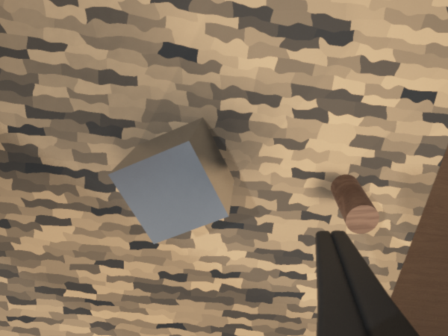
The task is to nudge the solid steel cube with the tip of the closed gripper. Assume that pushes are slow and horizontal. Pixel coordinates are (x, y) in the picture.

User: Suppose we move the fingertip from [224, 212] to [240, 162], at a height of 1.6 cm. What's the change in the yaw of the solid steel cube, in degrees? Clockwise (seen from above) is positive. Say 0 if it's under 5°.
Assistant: -31
